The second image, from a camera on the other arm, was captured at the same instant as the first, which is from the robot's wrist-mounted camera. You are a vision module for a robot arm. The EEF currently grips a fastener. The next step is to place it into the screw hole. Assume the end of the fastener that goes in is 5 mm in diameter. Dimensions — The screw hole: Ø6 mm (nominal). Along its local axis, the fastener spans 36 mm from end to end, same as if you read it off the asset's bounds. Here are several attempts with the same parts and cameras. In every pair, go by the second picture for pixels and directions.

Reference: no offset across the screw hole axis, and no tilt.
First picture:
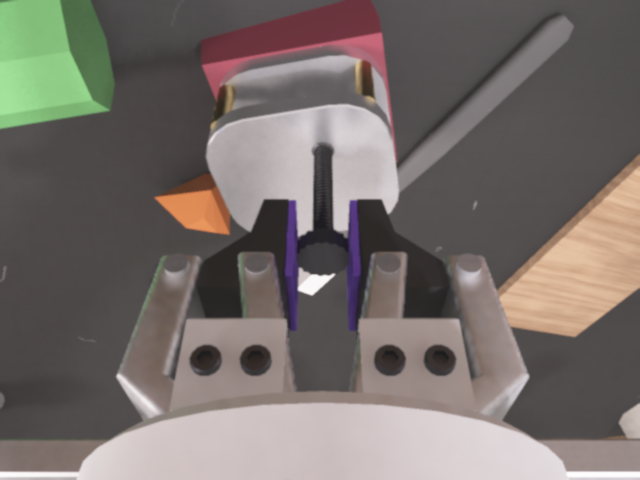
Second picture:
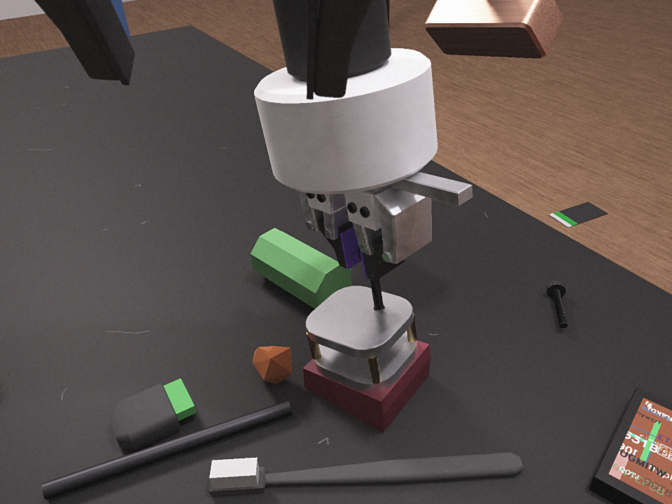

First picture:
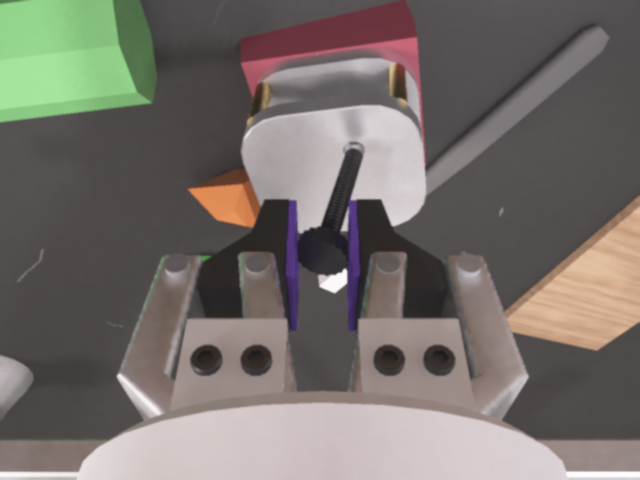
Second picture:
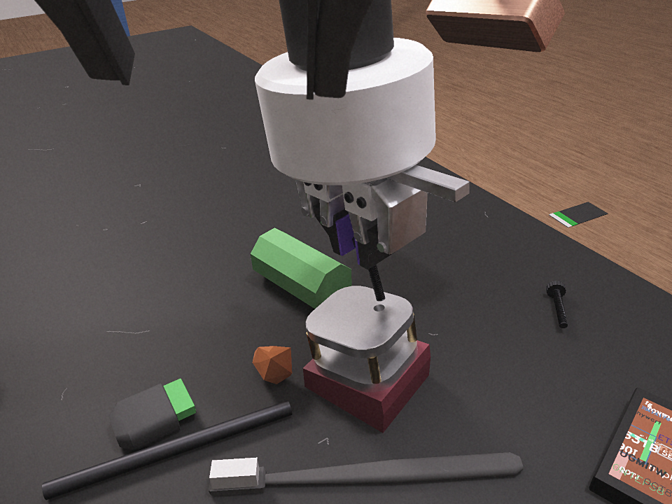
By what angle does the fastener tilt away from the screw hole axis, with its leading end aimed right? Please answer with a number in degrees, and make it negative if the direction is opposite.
+6
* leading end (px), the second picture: (381, 299)

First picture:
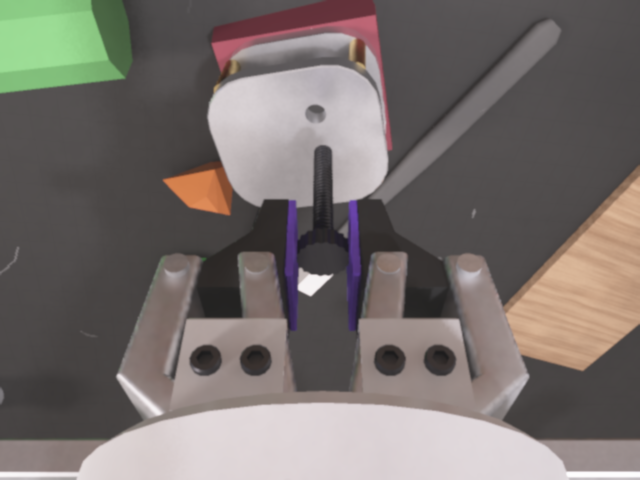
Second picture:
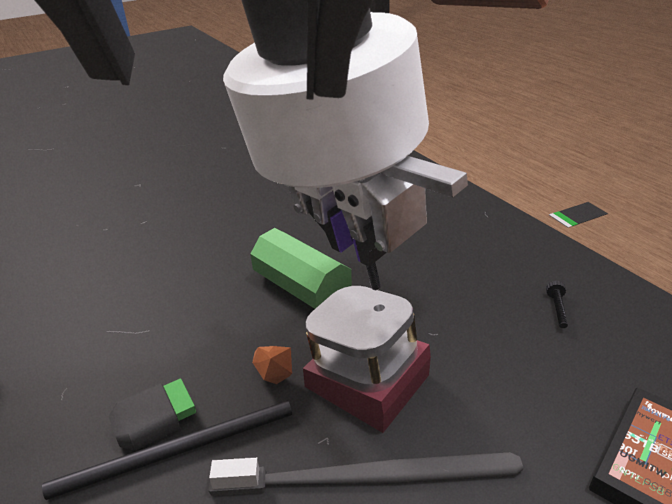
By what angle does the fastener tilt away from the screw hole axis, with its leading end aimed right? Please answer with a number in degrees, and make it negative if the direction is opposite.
+3
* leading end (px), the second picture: (376, 287)

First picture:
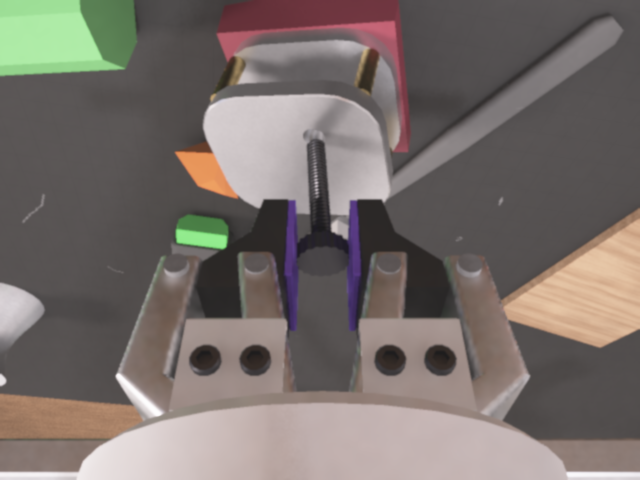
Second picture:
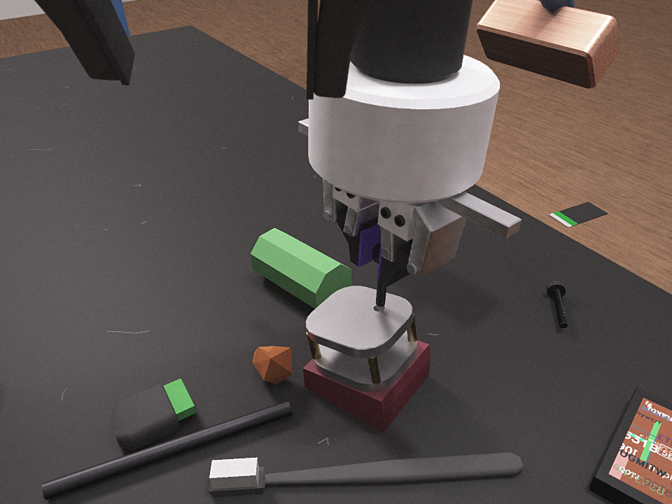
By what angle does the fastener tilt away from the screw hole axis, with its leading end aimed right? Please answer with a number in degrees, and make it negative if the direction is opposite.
-10
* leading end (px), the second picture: (380, 303)

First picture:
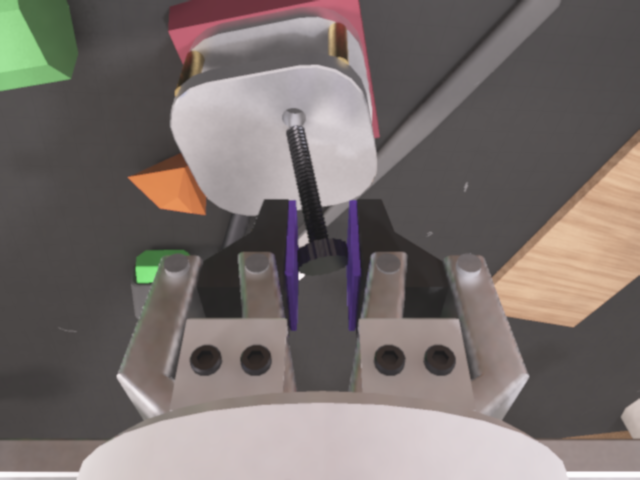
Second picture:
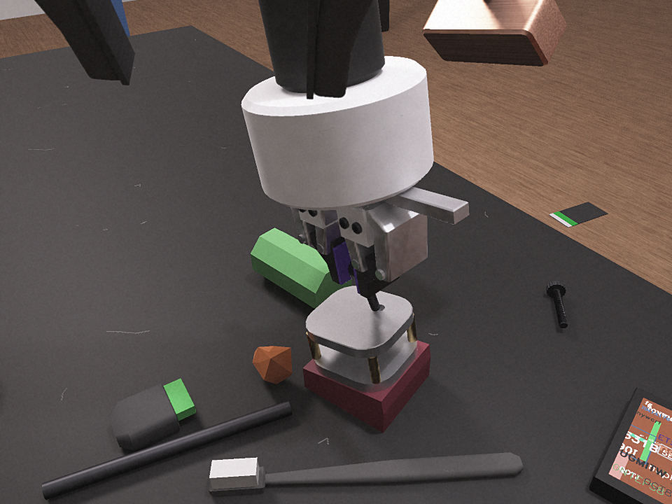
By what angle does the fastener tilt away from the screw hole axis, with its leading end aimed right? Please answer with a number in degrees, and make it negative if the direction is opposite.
+7
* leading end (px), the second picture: (375, 307)

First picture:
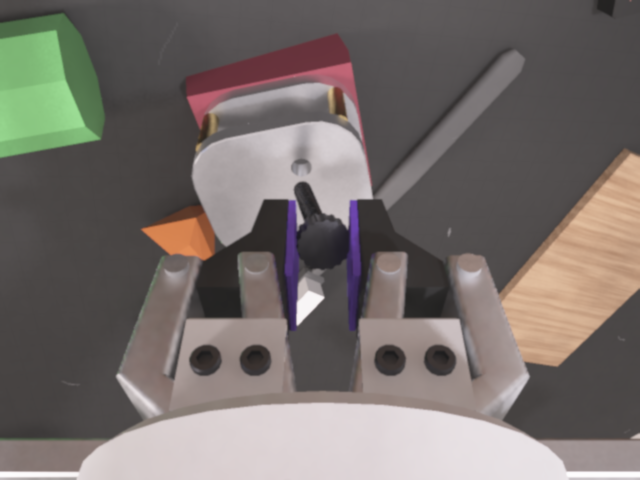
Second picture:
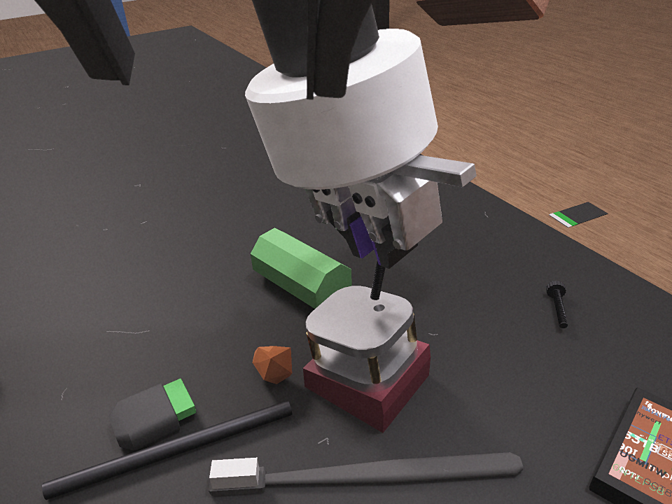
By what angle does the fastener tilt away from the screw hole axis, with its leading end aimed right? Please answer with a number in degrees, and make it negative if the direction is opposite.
-18
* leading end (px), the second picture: (374, 298)
